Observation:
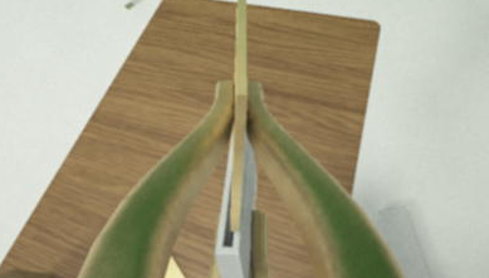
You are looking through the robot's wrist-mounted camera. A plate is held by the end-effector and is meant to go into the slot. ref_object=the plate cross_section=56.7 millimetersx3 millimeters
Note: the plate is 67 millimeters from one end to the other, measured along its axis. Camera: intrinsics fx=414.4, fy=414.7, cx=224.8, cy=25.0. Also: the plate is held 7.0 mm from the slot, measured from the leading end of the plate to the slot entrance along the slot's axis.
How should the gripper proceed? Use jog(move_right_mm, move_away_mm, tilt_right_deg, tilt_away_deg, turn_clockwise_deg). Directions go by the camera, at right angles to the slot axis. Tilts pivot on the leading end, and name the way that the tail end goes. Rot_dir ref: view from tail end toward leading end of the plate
jog(-1.2, -2.2, -8, 7, 4)
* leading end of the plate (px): [235, 163]
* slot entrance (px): [235, 180]
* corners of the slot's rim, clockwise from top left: [237, 130], [244, 130], [232, 246], [222, 246]
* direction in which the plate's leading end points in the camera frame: [-0.02, 0.82, 0.57]
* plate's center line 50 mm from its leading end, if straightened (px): [218, 63]
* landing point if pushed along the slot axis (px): [237, 175]
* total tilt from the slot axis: 10.4 degrees
